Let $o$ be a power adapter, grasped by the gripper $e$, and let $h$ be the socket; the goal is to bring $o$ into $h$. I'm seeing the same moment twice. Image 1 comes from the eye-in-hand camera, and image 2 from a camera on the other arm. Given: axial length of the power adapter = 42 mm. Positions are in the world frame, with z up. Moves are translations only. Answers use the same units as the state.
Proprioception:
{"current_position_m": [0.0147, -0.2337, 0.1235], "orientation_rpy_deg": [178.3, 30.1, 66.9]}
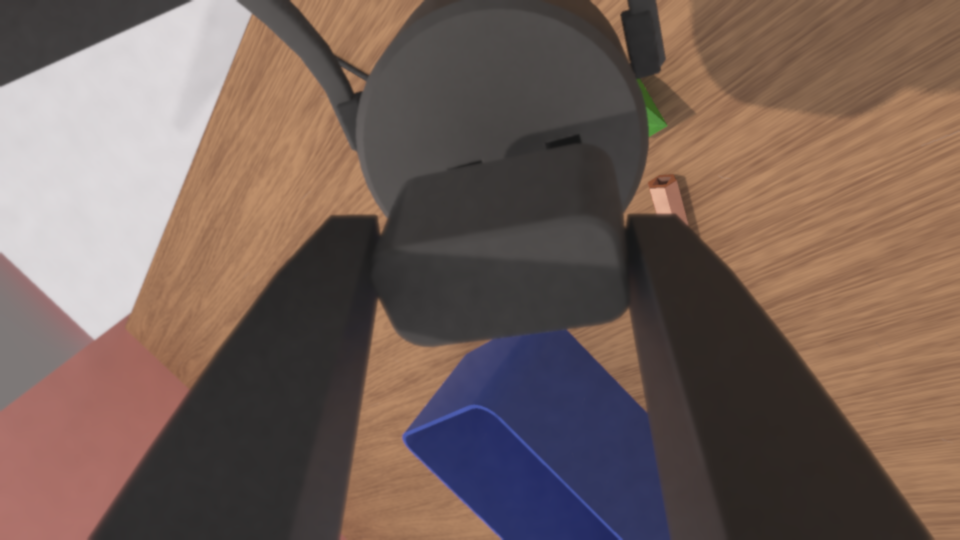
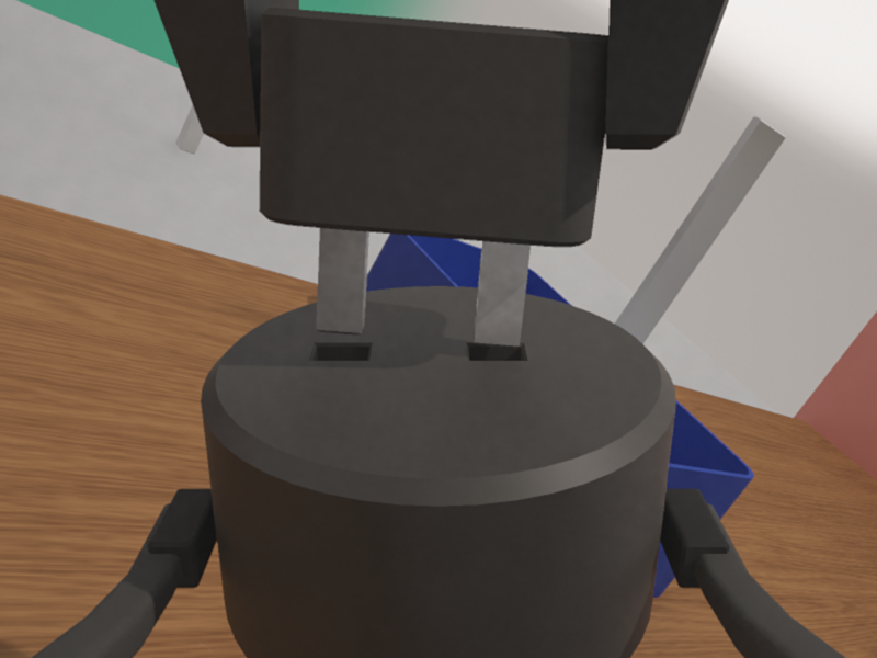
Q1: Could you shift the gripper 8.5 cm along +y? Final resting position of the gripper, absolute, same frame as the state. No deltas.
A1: [0.0147, -0.1487, 0.1235]

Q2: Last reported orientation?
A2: [178.3, 30.1, 66.9]
